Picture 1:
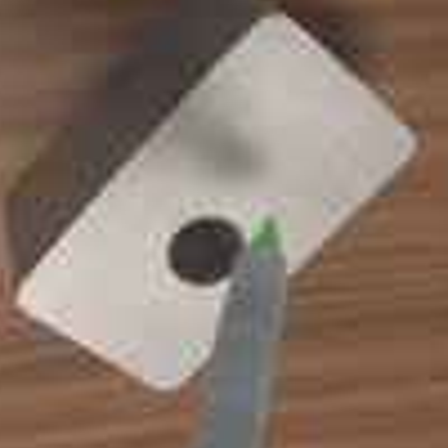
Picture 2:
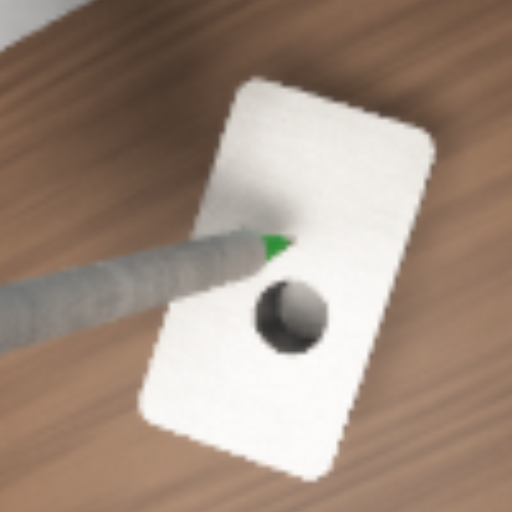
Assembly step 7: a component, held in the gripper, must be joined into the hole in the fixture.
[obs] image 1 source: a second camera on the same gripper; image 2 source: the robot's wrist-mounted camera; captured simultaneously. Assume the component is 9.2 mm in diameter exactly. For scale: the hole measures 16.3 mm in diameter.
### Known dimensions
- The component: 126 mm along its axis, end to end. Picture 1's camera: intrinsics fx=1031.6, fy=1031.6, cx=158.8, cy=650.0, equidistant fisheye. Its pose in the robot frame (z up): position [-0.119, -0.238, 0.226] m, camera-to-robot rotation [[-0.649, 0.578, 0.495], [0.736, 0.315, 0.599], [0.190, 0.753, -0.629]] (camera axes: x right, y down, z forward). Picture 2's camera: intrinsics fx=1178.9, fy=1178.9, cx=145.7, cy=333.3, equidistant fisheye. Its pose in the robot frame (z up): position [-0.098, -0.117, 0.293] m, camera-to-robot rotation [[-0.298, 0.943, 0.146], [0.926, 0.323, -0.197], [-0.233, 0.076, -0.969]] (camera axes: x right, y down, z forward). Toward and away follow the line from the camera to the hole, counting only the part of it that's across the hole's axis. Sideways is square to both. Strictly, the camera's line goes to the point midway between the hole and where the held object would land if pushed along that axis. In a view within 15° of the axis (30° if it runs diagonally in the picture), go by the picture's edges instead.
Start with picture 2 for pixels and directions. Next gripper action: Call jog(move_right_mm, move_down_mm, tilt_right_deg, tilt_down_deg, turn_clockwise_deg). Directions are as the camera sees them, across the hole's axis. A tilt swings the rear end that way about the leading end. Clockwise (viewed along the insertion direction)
jog(-2.2, 16.2, 20, -7, 0)
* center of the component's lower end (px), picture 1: (271, 218)
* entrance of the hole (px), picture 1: (206, 251)
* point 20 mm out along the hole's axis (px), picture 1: (231, 300)
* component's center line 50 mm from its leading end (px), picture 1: (242, 358)
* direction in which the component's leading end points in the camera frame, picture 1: [0.17, -0.74, 0.65]
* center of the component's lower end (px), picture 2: (294, 240)
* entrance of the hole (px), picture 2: (291, 317)
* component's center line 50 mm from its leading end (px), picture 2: (159, 276)
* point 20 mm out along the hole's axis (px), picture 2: (279, 323)
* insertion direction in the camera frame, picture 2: [0.23, -0.08, 0.97]
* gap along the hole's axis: 14 mm
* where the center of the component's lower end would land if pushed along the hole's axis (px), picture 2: (301, 240)
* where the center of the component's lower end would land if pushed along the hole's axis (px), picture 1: (250, 187)
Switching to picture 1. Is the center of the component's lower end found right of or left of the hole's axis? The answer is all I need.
right
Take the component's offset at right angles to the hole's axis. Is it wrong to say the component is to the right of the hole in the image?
No
